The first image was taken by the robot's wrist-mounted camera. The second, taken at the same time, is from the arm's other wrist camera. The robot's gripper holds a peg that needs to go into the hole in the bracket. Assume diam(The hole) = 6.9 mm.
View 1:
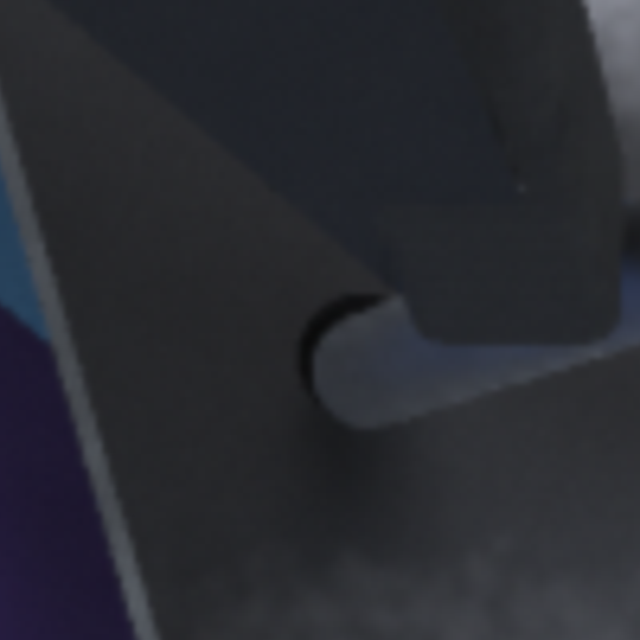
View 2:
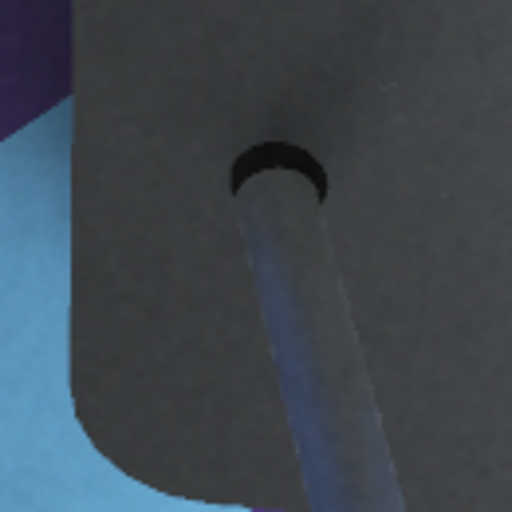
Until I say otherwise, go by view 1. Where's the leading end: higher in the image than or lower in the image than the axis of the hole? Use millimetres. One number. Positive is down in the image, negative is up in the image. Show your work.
Leading end at [365, 373], hole at [363, 358]
Gap along the axis ≈ 0.7 mm
Pushed straight in, it lands at [364, 374]
Its miss has a component of 16.0 px down in the image
Scale that way ≈ 18.75 px/mm
Offset = 16.0 / 18.75 = 0.9 mm
So: 0.9
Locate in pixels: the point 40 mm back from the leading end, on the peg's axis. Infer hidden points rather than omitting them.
[622, 276]
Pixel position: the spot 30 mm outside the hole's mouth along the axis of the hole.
[391, 289]
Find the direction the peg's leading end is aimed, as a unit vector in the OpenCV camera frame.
[-0.43, 0.01, 0.90]
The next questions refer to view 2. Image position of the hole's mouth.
[278, 182]
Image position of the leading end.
[275, 197]
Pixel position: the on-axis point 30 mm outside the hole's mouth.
[250, 447]
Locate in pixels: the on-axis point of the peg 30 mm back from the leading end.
[351, 484]
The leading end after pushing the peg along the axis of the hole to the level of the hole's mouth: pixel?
[275, 192]
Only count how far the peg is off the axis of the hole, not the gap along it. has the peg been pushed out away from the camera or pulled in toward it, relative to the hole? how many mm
pushed out away from the camera, 0.8 mm
